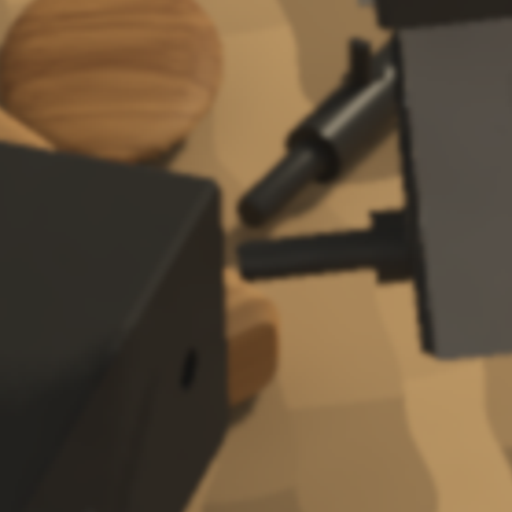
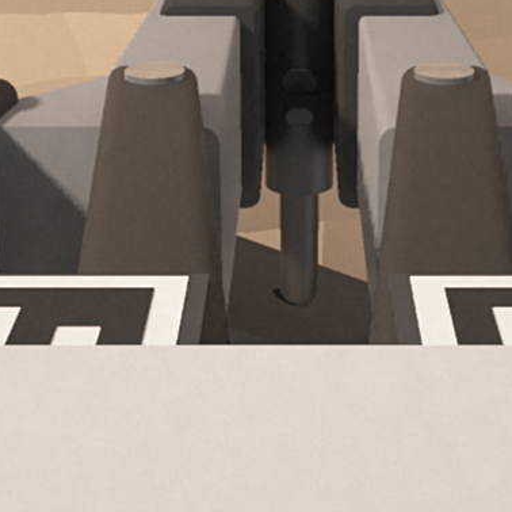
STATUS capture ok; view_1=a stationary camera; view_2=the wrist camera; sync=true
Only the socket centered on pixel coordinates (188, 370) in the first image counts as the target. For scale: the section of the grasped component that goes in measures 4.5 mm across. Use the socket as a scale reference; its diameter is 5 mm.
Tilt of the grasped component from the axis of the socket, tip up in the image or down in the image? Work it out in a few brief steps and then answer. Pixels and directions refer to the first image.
Tip at (238, 262)
10 mm back along its center line: (333, 252)
If it were straight, that would be at (328, 279)
The difference has a component of 27.5 px up in the image
At about 9.64 px/mm, that's 27.5 / 9.64 = 2.9 mm
Its tail end leans asin(2.9 / 10) = 17° that way, so its tip points down in the image
Answer: down
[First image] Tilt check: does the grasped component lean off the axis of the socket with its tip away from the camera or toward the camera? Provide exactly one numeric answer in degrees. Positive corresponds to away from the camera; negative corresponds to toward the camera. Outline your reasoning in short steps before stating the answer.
If it were straight, the grasped component would be seen about 74° from end-on
It's seen about 87° from end-on
Its tail end leans 87 - 74 = 13° away from the camera, so its tip points toward the camera
Answer: -13
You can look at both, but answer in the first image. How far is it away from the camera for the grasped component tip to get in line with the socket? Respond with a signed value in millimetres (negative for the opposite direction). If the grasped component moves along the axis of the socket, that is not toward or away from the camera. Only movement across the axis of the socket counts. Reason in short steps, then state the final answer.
The first image: tip at (238, 262), socket at (188, 370)
The second image: tip at (299, 296), socket at (290, 297)
Let g be the gap along the axis, d the offset away from the first image's camera, and s the offset downward in the first image
s ≈ -12.1 mm
In the first image it looks 3.0 mm out along the axis: 0.96 g + 0.28 d = 3.0
In the second image it looks 0.9 mm across the axis (right is positive): -0.85 d + 0.52 s = 0.9
Solving: g = 5.6 mm, d = -8.5 mm
Answer: 8.5
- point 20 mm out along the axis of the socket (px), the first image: (366, 404)
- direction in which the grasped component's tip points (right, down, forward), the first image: [-0.99, 0.10, 0.06]
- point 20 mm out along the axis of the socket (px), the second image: (346, 157)
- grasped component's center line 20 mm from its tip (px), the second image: (299, 135)
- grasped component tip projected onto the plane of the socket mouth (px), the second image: (282, 338)
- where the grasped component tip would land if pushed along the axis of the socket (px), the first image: (187, 253)
